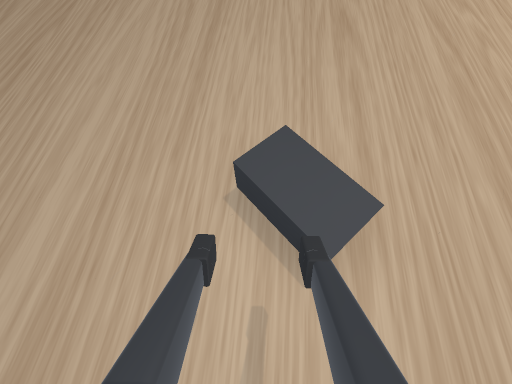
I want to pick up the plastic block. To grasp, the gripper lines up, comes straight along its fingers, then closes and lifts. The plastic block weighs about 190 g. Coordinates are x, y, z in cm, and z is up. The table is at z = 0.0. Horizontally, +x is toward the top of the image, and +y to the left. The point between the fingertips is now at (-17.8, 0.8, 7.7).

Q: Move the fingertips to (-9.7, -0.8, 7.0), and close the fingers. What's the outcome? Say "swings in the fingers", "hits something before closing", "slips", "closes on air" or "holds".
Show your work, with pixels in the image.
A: Open fingertips: (252, 126) and (313, 127)
Their height above the table: 7.0 cm
Way in: clear.
Between the pads: nothing. They close 3.4 cm to the side of it.
Answer: closes on air

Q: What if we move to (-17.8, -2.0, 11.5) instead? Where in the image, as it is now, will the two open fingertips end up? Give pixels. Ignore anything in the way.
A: (283, 218) and (403, 220)

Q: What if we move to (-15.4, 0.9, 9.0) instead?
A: (213, 190) and (297, 192)

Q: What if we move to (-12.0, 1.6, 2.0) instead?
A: (222, 192) and (272, 193)

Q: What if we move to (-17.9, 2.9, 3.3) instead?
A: (193, 266) and (255, 267)
